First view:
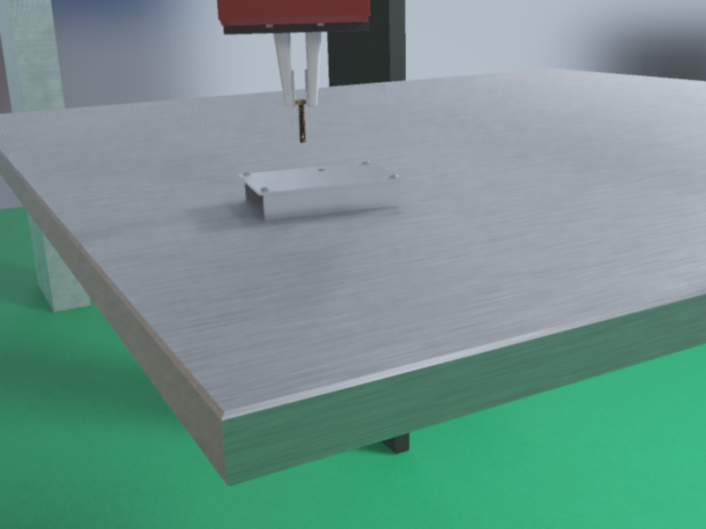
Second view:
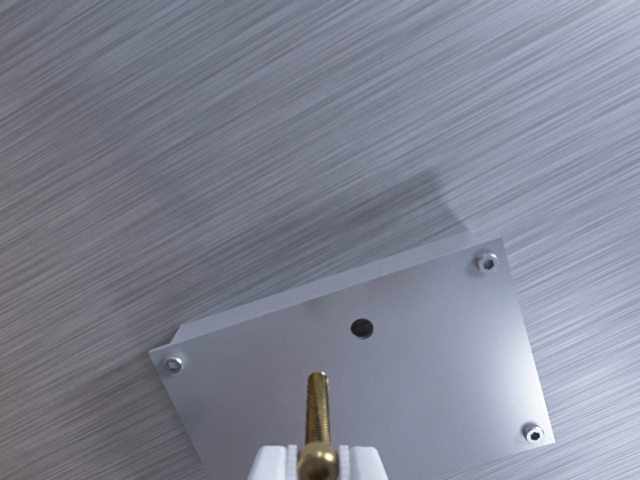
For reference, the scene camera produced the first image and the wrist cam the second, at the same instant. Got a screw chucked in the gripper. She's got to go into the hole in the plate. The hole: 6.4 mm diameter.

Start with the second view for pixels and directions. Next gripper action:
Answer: Shift the screw 12 mm right and 2 mm toward the camera. Then push it straight in.
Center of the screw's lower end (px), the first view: (302, 142)
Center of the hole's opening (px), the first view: (321, 170)
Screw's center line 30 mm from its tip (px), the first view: (300, 100)
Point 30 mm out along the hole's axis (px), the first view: (319, 128)
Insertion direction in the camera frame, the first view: [0.03, 0.95, 0.30]
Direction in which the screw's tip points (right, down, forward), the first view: [0.03, 0.95, 0.30]
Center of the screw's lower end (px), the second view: (317, 379)
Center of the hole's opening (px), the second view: (361, 329)
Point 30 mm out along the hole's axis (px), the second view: (373, 390)
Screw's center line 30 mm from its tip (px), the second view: (317, 470)
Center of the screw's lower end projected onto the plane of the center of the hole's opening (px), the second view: (317, 339)
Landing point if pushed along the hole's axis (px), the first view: (304, 171)
